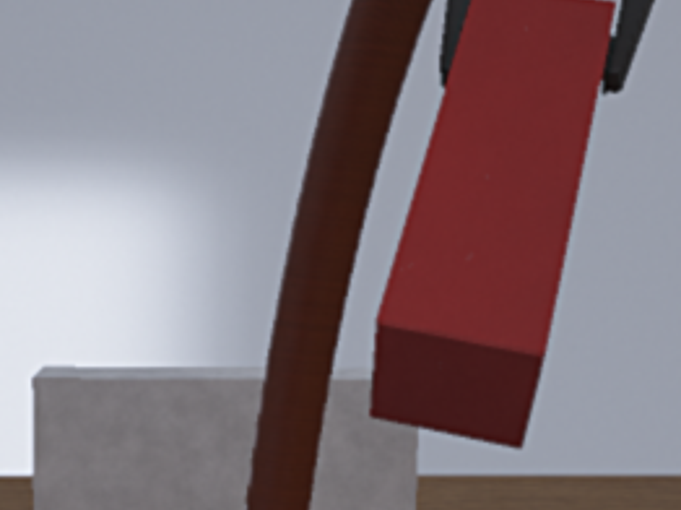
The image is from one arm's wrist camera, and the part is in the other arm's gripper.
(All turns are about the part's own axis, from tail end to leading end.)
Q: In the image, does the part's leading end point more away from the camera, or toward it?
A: toward

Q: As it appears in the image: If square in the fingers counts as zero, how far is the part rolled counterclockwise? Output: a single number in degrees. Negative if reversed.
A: -10

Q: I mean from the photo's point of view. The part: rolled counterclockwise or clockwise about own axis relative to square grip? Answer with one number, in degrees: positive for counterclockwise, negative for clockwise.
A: -10

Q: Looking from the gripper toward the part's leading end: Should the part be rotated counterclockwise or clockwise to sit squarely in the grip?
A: clockwise
